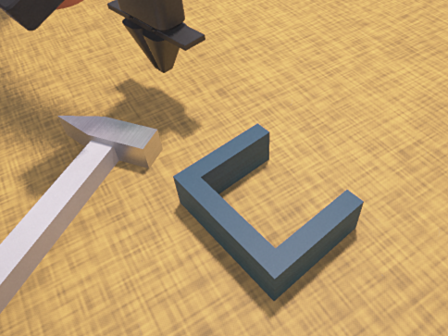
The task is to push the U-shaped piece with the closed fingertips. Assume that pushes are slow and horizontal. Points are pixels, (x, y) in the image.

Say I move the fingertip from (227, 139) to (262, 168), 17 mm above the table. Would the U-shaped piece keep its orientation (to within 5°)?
No
